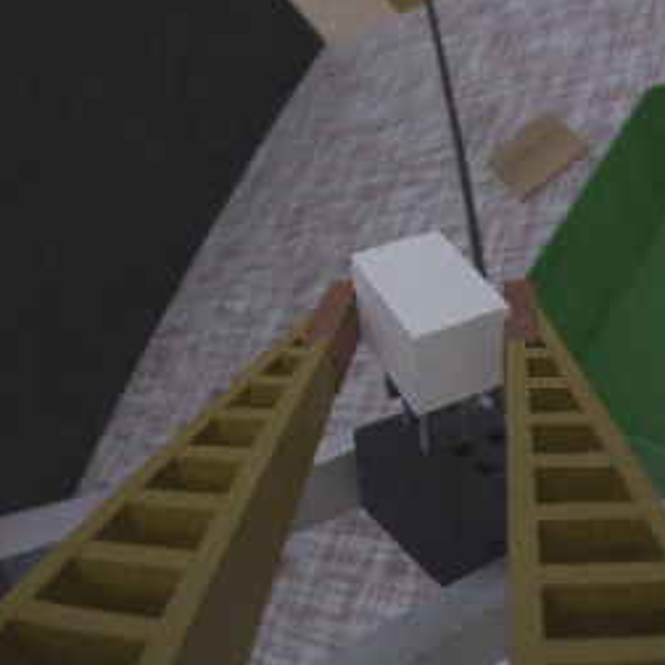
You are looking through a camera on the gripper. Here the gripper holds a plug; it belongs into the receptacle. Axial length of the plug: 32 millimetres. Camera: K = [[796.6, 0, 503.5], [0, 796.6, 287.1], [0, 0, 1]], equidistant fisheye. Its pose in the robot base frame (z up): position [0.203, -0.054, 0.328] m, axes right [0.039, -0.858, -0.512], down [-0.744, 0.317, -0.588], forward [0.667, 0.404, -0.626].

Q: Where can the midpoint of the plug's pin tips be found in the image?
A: (430, 414)

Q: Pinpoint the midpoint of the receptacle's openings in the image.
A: (504, 460)

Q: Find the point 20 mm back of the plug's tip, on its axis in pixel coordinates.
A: (428, 334)

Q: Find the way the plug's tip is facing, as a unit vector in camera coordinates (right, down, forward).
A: [-0.04, 0.80, 0.60]

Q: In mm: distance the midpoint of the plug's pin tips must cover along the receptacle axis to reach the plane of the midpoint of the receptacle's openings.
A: 10 mm

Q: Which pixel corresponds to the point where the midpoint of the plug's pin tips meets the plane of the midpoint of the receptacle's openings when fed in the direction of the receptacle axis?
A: (432, 459)

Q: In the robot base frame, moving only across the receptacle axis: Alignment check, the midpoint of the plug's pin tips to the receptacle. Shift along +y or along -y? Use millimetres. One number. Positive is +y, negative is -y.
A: -12

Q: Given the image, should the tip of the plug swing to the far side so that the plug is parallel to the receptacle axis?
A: no

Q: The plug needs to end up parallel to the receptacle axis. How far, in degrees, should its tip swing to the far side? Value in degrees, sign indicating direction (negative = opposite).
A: -15.8

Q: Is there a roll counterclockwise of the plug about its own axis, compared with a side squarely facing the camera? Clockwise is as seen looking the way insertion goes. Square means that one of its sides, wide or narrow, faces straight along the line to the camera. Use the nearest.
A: yes

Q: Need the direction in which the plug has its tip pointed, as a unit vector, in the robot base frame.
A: [-0.20, 0.53, -0.82]

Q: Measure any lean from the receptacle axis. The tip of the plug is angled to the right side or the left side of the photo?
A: It is angled to the left side.

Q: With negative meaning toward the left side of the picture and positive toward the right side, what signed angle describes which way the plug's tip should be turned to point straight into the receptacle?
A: +1.7°

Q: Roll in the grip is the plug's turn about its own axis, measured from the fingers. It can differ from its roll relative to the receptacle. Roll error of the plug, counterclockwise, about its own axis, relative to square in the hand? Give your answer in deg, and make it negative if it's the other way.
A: 31.0

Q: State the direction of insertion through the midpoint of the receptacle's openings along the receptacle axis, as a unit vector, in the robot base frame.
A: [-0.45, 0.44, -0.77]

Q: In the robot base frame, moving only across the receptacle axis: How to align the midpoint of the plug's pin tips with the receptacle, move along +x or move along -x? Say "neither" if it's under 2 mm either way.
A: neither

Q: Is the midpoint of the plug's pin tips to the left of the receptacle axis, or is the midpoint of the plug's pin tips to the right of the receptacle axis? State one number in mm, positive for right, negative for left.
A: -14
